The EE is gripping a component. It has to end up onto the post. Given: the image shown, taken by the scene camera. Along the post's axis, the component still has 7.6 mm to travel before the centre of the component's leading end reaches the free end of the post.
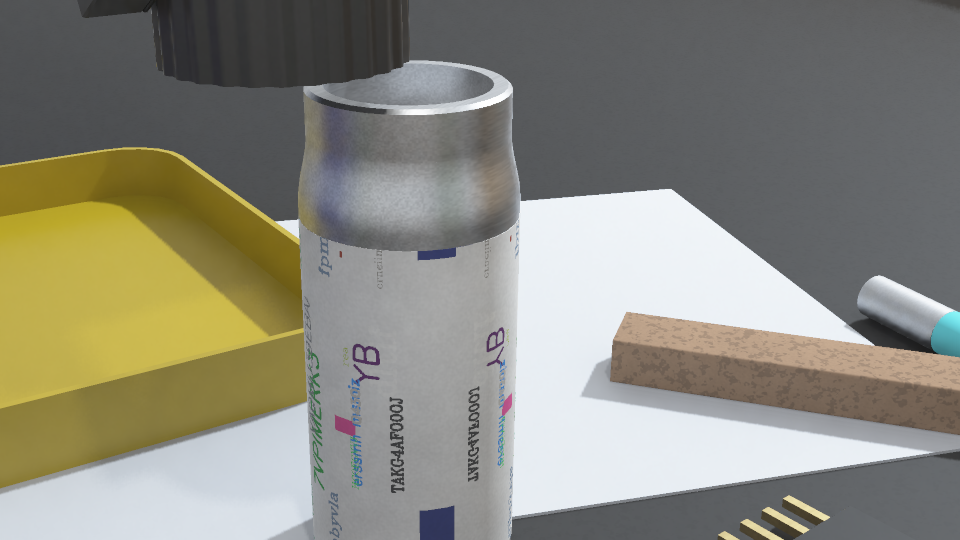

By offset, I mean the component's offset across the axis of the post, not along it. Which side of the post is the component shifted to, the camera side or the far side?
The camera side, 11.3 mm.
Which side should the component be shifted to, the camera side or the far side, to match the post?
The far side, 11.3 mm.
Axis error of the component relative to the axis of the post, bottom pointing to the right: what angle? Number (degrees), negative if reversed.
1
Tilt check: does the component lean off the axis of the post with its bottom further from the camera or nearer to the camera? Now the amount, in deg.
nearer, 1°
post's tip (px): (408, 83)
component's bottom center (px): (285, 59)
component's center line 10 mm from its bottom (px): (281, 5)
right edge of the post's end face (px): (507, 81)
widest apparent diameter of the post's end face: 201 px
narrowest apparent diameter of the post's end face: 49 px
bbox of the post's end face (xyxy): [307, 60, 508, 109]
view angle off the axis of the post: 76°
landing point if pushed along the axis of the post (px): (287, 99)
